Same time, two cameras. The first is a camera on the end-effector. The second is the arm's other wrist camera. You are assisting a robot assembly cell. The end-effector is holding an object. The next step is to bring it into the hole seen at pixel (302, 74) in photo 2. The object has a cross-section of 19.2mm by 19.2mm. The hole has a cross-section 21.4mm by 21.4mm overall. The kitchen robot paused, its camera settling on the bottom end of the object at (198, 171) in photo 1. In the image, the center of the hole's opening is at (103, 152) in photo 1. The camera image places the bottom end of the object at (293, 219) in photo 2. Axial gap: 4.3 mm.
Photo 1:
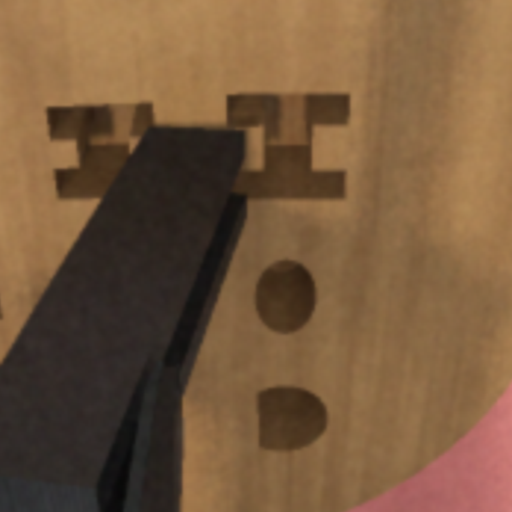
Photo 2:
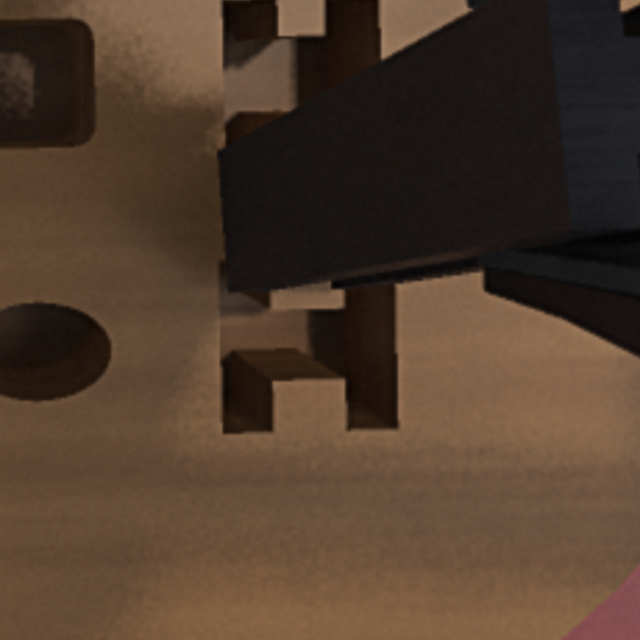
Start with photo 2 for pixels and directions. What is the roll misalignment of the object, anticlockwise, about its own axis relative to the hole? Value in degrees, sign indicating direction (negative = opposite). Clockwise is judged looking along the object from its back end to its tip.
0

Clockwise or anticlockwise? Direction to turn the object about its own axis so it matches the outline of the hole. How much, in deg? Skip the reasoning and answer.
0°

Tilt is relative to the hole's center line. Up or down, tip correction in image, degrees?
Up 11°

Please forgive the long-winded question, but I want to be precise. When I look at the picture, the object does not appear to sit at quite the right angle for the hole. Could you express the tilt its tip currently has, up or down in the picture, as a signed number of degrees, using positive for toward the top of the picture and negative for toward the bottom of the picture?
-11°

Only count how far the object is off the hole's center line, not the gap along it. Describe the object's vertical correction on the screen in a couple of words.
Move it up
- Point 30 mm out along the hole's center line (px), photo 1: (83, 231)
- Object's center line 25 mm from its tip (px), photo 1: (168, 234)
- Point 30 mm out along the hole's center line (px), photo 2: (372, 72)
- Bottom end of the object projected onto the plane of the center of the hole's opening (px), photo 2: (285, 216)
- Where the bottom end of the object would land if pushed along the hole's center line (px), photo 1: (199, 161)
